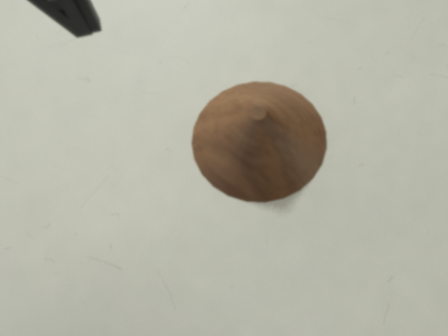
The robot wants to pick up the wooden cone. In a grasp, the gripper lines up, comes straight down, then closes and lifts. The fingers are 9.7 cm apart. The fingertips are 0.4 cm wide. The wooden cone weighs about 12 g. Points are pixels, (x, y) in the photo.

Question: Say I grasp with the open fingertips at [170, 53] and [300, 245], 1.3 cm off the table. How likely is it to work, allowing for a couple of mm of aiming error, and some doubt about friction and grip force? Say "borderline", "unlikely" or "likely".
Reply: unlikely
